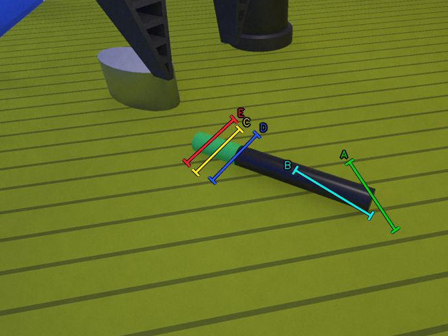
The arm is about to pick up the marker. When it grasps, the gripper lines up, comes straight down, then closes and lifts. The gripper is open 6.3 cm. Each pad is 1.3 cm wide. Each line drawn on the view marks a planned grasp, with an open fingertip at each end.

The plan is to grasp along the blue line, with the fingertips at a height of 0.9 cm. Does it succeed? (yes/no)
yes
